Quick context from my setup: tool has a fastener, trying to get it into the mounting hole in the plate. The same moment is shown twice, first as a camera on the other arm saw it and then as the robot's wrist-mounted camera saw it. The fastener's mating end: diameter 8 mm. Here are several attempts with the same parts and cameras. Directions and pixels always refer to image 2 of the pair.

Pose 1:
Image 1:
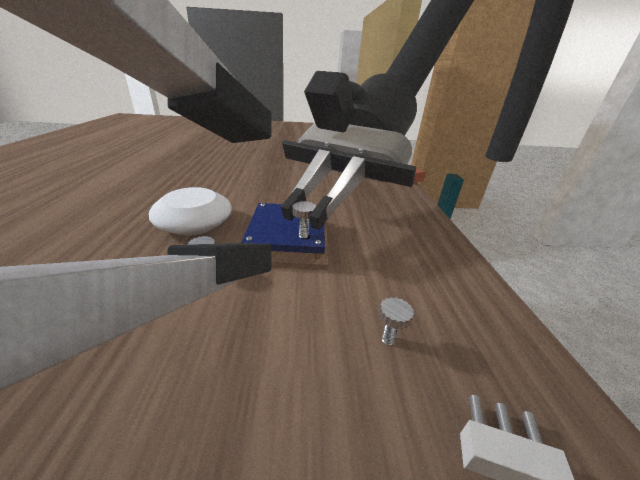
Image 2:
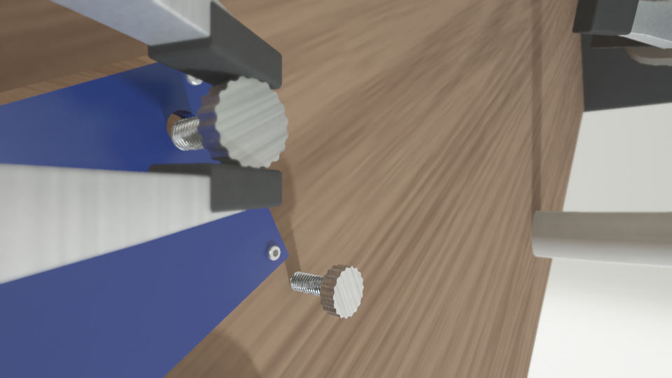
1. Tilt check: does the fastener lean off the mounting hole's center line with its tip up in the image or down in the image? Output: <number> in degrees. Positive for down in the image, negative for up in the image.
-0.1
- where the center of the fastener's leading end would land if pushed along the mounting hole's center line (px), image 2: (184, 135)

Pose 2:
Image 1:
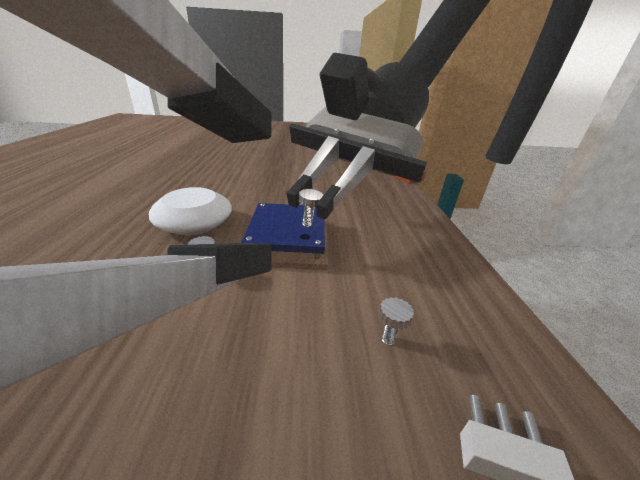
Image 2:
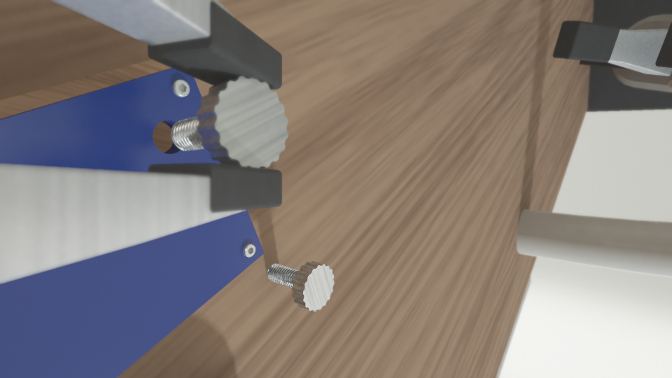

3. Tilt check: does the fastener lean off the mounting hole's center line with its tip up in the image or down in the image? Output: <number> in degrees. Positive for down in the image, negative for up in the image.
5.4
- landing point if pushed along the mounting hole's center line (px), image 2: (163, 135)

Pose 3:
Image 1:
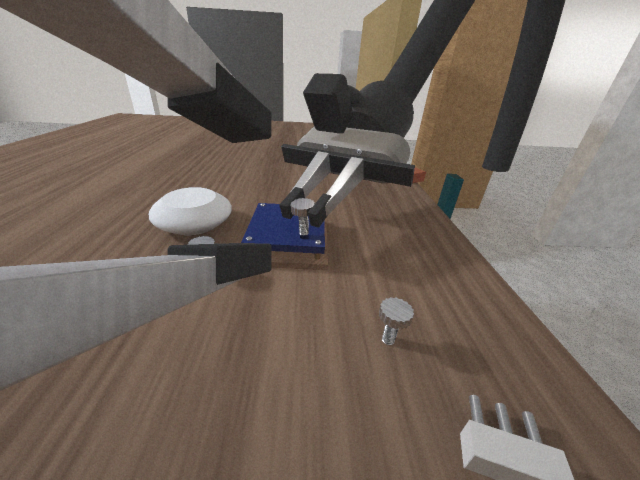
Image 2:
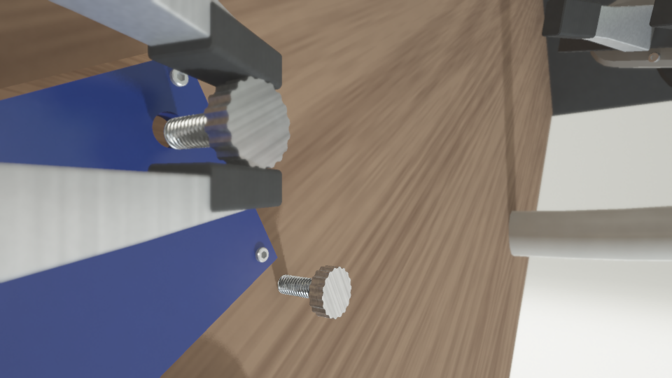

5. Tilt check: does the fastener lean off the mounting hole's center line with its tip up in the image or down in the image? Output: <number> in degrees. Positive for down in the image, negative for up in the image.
-3.3
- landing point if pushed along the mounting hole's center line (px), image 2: (170, 135)
